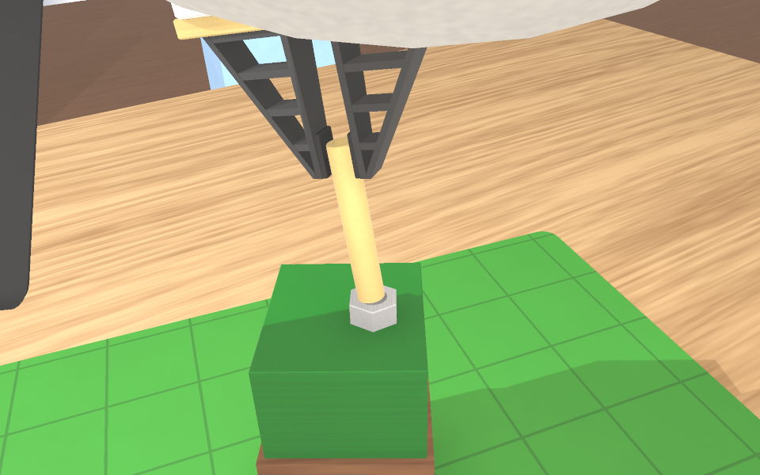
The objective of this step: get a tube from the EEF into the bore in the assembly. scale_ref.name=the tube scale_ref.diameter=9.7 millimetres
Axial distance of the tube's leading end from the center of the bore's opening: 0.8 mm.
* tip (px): [371, 295]
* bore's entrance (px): [373, 296]
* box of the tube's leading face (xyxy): [357, 288, 384, 303]
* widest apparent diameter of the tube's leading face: 27 px
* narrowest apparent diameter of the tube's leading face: 14 px
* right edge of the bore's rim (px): [387, 296]
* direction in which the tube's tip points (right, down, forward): [0.16, 0.88, 0.45]
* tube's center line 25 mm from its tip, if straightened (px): [368, 234]
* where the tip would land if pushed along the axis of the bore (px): [371, 297]
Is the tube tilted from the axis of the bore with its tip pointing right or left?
right
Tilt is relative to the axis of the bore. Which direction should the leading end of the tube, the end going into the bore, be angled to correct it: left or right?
left
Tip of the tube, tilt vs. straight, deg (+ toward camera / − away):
4°
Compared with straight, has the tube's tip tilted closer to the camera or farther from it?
Closer to the camera.
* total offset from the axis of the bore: 0.8 mm
